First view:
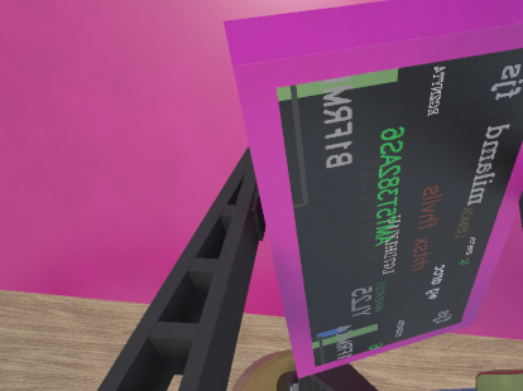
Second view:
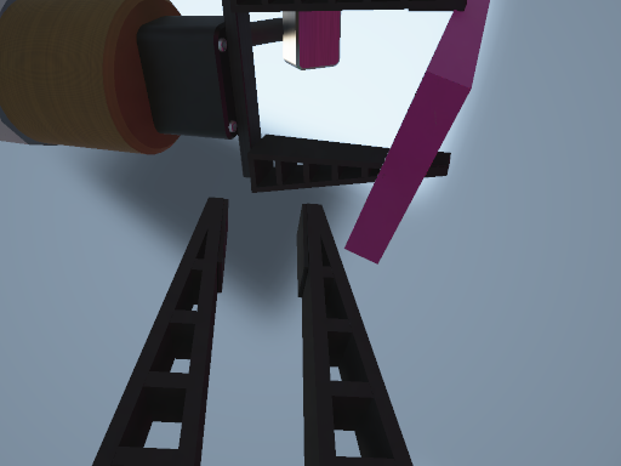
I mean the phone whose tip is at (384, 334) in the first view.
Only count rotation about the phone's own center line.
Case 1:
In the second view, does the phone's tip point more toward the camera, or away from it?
toward
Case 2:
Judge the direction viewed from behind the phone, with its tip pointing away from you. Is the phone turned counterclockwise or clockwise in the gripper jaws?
counterclockwise
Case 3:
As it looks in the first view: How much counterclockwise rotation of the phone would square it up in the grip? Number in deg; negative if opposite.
-20
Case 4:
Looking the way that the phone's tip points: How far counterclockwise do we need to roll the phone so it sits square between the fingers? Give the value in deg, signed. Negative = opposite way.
-20
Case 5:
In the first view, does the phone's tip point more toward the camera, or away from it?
away
